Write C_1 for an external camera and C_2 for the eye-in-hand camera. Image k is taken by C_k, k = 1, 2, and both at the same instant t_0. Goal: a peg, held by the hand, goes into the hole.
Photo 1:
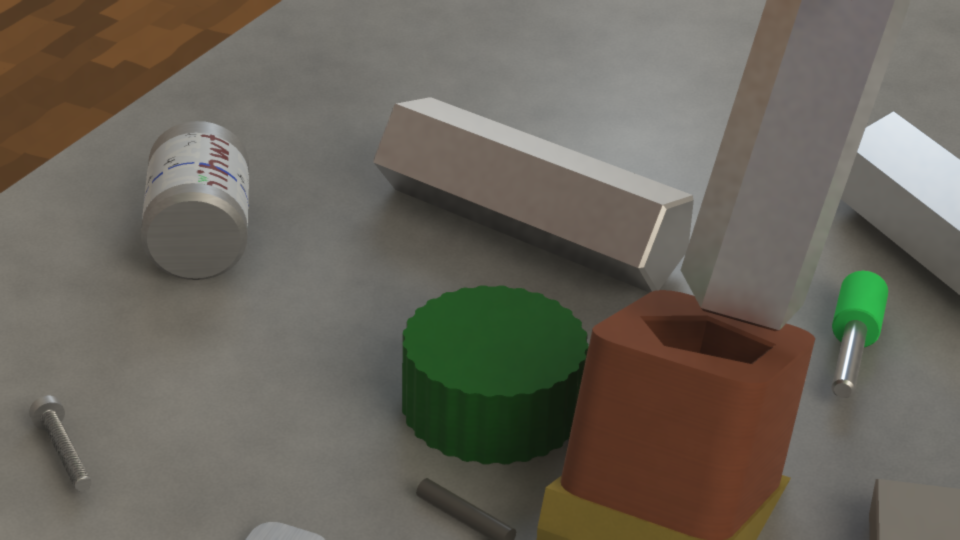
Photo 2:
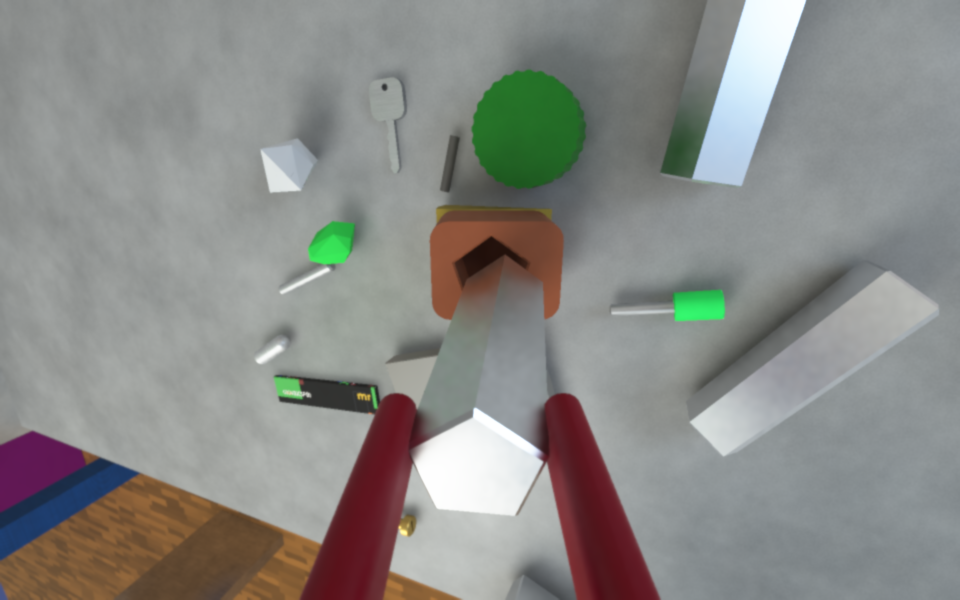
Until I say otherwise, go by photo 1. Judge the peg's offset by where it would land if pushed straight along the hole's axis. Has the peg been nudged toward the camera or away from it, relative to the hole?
Away from it
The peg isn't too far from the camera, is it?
Yes, it is.
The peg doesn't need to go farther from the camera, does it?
No, it doesn't.
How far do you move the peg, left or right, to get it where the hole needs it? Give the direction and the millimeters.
6.1 mm left
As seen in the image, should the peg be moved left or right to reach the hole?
Left
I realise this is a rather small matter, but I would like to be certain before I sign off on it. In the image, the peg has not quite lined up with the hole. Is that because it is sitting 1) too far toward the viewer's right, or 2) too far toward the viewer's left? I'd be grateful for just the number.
1
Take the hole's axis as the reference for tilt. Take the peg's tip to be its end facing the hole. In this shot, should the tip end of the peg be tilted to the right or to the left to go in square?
It should be tilted to the right.
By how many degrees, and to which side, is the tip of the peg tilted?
5° to the left
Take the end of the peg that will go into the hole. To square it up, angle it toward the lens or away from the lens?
Toward the lens
